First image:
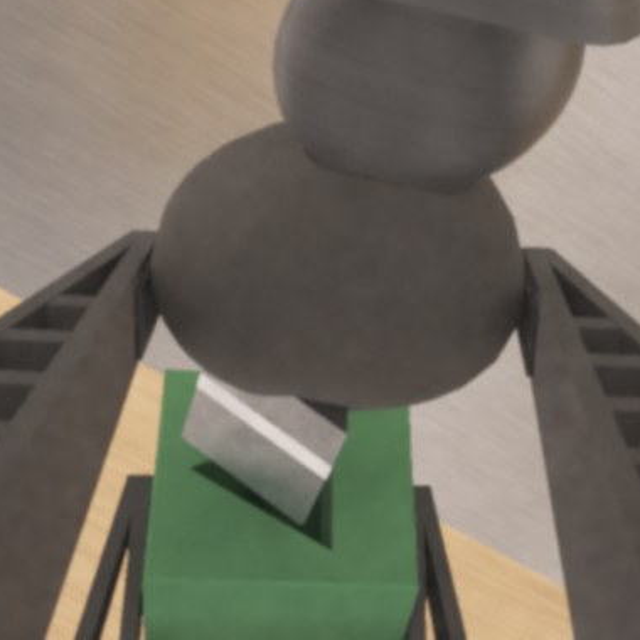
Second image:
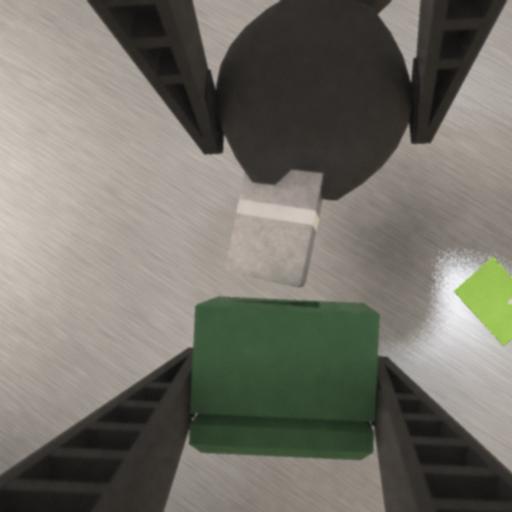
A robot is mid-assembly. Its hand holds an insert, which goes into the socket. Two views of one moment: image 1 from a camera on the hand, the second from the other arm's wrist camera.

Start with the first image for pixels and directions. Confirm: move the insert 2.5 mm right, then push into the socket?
No. Tilt the insert's rear end 9° left, pivoting on its tip. Roll it 3° counterclockwise, as seen from its rear end. Then make that move, and push it straight in.
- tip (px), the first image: (264, 453)
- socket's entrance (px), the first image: (285, 472)
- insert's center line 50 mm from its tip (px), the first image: (389, 152)
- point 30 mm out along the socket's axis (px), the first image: (306, 315)
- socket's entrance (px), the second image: (289, 303)
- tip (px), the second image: (276, 282)
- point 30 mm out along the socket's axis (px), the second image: (297, 133)
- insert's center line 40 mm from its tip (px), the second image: (321, 60)
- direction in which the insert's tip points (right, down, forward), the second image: [-0.20, 0.98, 0.00]
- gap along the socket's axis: 3.6 mm
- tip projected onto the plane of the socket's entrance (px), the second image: (275, 302)
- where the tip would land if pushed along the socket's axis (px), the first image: (263, 469)
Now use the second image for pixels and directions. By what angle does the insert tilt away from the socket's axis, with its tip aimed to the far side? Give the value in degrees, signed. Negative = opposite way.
0
